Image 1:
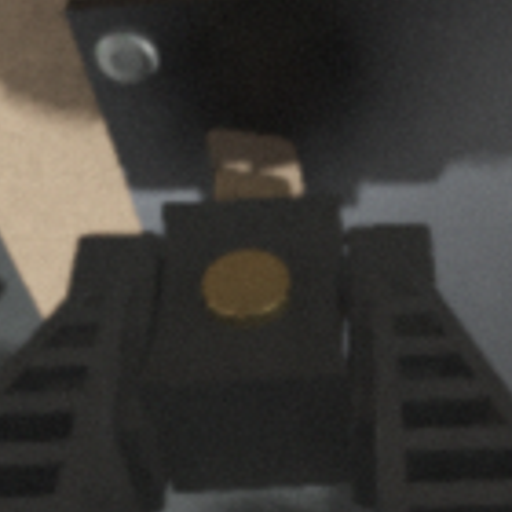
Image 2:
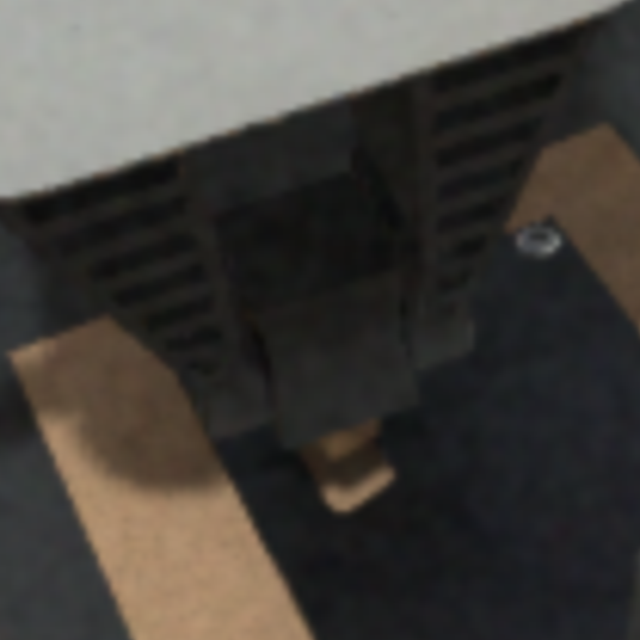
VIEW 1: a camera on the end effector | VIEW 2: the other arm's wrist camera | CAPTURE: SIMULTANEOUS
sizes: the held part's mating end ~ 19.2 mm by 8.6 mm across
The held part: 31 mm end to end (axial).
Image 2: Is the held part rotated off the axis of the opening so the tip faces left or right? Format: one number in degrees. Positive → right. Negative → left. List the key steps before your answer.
Tip at [335, 409]
30 mm back along its center line: [304, 248]
If it were straight, that would be at [302, 251]
The difference has a component of 2.4 px right
At about 7.82 px/mm, that's 2.4 / 7.82 = 0.3 mm
Its rear end leans asin(0.3 / 30) = 1° that way, so its tip points left
=> -1
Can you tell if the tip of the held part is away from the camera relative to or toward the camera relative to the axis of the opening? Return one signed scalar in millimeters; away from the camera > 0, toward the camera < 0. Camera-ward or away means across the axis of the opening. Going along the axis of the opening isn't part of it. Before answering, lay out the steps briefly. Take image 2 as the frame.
Image 2: tip at [335, 409], opening at [341, 449]
Image 1: tip at [261, 222], opening at [258, 192]
Let g be the gap along the axis, d the offset away from image 2's camera, and s the offset to the right in image 2
s ≈ 0.4 mm
In image 2 it looks 5.8 mm out along the axis: 0.66 g + 0.75 d = 5.8
In image 1 it looks 3.6 mm out along the axis: 0.7 g - 0.72 d + 0.04 s = 3.6
Solving: g = 6.9 mm, d = 1.7 mm
=> 1.7
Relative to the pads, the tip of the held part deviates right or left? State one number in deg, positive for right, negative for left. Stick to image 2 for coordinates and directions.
-1
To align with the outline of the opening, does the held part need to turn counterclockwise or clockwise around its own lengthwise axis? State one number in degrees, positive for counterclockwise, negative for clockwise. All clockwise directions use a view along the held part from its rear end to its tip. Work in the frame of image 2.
3
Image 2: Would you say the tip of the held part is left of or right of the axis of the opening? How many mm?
0.4 mm right
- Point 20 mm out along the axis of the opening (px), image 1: [253, 314]
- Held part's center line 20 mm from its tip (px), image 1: [257, 351]
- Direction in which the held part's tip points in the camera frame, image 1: [-0.05, -0.75, 0.66]
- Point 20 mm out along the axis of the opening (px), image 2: [321, 354]
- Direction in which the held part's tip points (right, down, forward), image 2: [0.07, 0.56, 0.83]
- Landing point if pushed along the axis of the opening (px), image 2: [342, 440]
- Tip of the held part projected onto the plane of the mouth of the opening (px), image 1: [262, 183]
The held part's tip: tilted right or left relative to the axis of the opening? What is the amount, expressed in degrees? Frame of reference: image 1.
1 deg left
